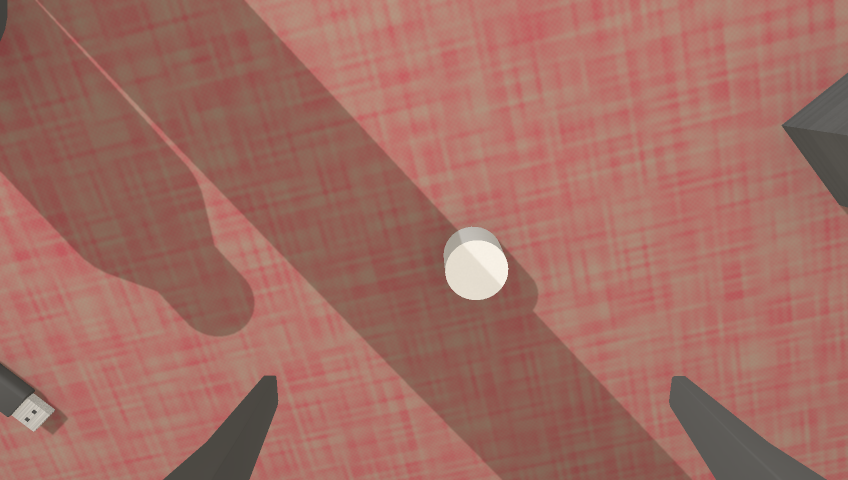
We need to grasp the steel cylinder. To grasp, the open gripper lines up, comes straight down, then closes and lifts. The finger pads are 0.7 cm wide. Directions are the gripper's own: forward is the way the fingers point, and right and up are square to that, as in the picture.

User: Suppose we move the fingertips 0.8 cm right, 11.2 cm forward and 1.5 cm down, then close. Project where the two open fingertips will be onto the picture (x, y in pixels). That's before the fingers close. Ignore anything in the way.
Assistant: [367, 276] and [573, 277]

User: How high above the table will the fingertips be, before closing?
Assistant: 1.3 cm

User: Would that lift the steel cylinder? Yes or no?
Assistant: Yes
